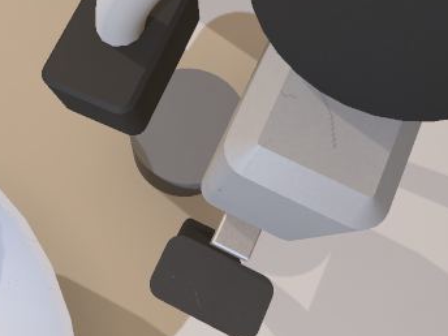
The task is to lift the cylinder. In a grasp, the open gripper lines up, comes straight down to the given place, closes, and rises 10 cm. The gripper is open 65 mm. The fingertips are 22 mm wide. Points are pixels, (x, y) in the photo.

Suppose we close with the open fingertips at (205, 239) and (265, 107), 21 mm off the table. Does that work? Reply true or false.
false
